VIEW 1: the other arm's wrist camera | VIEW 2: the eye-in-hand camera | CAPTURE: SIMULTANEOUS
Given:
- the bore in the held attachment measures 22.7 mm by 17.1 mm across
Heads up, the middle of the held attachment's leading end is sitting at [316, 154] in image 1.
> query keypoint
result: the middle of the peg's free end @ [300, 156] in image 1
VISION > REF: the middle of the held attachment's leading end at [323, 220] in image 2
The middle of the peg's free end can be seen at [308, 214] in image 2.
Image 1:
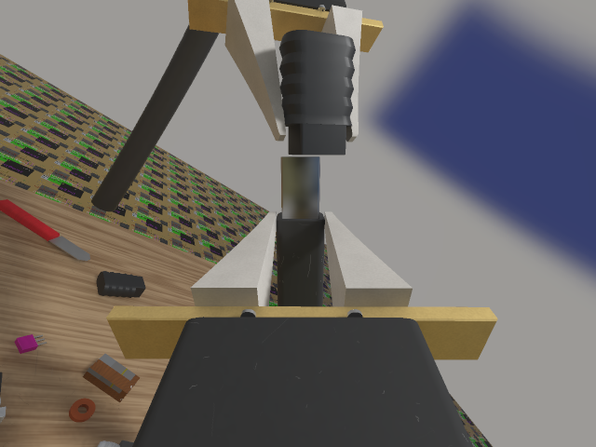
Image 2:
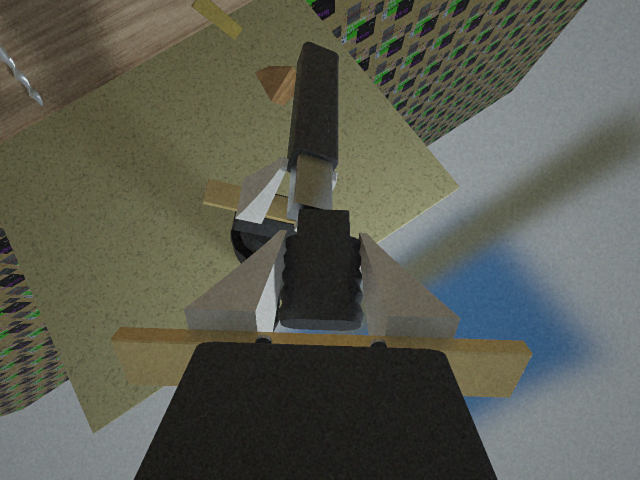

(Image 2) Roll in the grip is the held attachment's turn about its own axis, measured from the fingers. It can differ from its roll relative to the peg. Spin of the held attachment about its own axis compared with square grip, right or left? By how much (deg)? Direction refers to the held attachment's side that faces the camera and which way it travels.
0°
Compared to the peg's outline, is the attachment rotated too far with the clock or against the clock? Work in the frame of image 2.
against
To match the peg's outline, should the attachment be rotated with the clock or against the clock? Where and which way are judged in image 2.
with
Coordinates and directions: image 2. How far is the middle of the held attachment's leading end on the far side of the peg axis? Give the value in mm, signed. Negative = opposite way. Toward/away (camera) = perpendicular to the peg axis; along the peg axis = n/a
3.2
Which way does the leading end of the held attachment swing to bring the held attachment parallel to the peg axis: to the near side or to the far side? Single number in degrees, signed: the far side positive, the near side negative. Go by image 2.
0
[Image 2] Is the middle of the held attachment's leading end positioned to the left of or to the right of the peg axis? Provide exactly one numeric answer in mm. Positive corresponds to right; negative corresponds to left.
8.5
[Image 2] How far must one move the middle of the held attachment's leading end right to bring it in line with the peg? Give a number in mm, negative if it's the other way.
-8.5
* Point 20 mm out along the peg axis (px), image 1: [300, 120]
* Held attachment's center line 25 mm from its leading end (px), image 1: [316, 108]
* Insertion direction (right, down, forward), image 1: [0.00, 0.97, 0.25]
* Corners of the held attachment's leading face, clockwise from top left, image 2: [298, 208], [349, 209], [346, 230], [300, 229]
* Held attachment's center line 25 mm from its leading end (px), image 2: [322, 260]
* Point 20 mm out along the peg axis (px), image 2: [307, 246]
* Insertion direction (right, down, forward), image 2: [0.03, -0.88, 0.48]
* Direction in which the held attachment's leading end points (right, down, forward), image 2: [0.03, -0.88, 0.48]
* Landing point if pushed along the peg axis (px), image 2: [323, 218]
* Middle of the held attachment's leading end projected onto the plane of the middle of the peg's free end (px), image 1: [316, 156]
